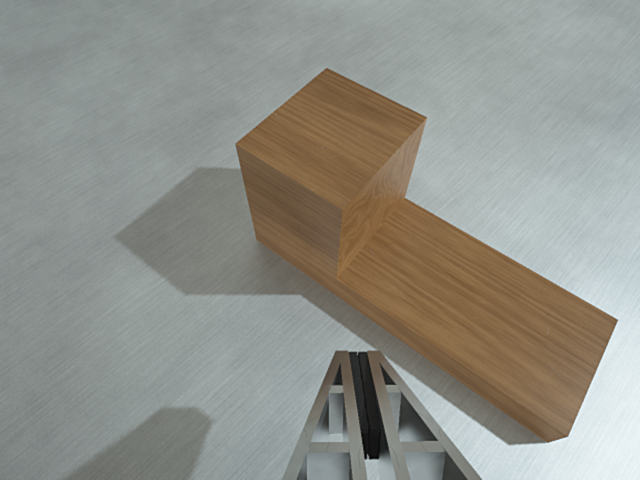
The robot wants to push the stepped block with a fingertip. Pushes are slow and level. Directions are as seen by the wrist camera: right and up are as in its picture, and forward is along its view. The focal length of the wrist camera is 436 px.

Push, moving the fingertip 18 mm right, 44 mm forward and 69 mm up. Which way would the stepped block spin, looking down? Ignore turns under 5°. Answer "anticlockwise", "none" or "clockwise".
none

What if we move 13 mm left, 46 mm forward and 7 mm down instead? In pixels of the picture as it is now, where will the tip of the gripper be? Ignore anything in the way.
(307, 346)

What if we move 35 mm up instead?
(357, 219)

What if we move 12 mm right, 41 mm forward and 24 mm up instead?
(380, 258)
